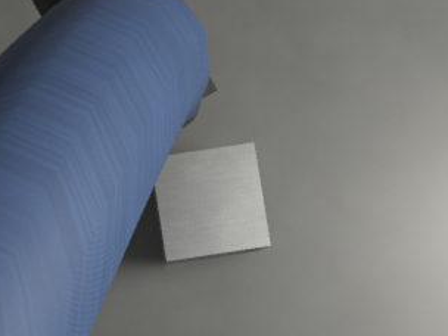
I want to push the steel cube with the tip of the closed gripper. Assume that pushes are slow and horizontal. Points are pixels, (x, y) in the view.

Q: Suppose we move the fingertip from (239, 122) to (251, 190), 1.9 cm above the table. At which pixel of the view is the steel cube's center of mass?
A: (207, 207)

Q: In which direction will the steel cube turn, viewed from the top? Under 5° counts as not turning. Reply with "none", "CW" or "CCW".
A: CW
